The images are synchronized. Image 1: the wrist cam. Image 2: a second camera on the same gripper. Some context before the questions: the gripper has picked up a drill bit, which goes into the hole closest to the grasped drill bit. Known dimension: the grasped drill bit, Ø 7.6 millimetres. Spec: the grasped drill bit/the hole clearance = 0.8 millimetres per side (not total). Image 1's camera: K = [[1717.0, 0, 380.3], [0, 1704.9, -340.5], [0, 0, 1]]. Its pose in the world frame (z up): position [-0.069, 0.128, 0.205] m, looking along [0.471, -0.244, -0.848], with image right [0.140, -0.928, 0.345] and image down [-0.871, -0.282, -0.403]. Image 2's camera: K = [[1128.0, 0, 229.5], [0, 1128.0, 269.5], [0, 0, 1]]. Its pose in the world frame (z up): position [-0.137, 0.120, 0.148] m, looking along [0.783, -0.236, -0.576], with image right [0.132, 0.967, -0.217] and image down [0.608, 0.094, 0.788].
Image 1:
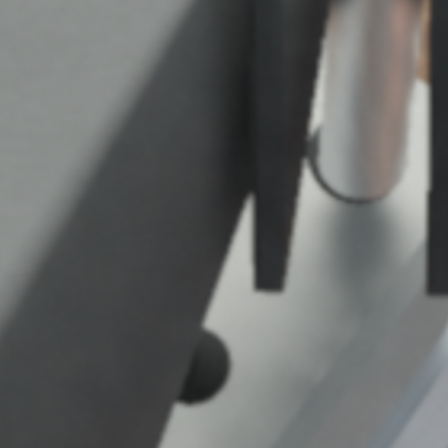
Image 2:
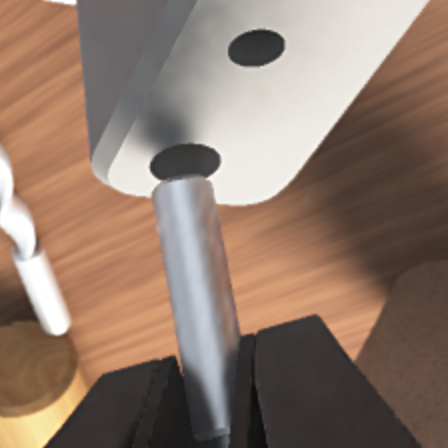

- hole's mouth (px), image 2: (185, 164)
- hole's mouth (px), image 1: (357, 154)
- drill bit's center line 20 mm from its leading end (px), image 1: (375, 9)
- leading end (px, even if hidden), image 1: (362, 168)

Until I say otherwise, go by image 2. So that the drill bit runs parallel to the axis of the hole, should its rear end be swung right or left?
left

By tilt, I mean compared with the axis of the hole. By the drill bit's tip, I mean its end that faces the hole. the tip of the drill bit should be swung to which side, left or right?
right
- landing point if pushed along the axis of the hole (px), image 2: (176, 152)
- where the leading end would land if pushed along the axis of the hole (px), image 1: (360, 188)
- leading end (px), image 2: (180, 183)
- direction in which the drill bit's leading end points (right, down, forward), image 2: [-0.18, -0.96, 0.22]
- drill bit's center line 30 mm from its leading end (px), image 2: (225, 429)

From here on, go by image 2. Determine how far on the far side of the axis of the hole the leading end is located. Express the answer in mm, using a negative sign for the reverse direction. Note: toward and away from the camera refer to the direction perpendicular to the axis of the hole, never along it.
-3.0
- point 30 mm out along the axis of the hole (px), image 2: (216, 385)

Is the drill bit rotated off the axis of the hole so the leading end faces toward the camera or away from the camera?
toward

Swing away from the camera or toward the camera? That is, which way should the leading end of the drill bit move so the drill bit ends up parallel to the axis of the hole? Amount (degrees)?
away, 15°

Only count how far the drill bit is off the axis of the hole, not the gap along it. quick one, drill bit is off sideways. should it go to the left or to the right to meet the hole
to the right

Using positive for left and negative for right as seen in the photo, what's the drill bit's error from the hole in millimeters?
+0.9 mm
